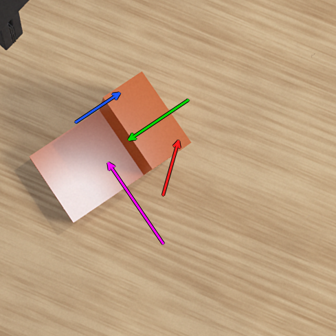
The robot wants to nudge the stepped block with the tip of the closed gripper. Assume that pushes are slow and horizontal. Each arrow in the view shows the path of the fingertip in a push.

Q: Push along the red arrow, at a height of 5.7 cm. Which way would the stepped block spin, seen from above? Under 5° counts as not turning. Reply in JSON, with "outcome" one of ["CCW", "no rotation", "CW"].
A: {"outcome": "CCW"}

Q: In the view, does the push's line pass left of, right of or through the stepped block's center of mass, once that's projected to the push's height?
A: Right of it

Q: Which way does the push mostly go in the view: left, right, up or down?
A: up
